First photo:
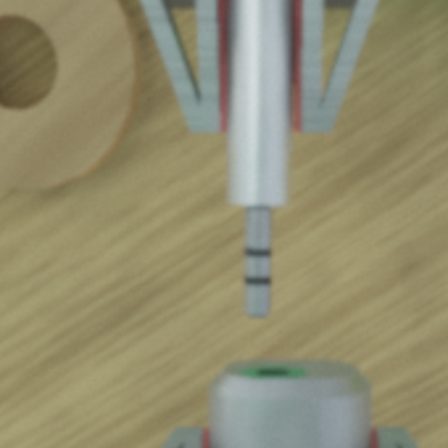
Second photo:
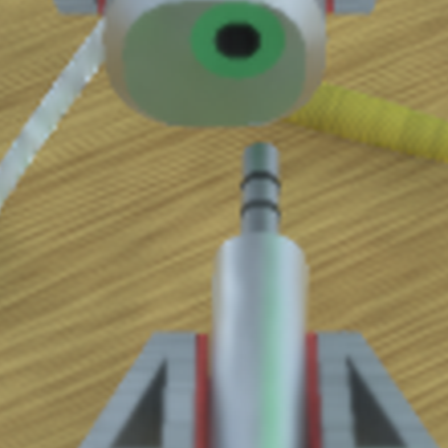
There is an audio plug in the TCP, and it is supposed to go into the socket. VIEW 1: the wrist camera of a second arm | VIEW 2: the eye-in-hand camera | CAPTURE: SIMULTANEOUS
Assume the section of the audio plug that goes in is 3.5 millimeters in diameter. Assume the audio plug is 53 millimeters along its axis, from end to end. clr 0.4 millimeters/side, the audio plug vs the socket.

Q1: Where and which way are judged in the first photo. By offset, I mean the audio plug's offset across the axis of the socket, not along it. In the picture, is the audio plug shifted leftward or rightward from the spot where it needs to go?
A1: It's shifted leftward.
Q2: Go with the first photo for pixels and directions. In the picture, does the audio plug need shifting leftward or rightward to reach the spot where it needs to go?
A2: It needs shifting rightward.
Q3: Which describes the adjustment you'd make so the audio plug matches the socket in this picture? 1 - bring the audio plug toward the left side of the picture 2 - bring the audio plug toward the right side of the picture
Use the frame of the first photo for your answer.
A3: 2
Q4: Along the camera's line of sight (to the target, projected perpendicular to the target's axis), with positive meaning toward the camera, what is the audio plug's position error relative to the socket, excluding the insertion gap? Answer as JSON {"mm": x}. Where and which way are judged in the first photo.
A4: {"mm": -8.2}
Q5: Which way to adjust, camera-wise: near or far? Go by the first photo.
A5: Near.
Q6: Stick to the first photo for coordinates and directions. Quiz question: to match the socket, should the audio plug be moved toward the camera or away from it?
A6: Toward it
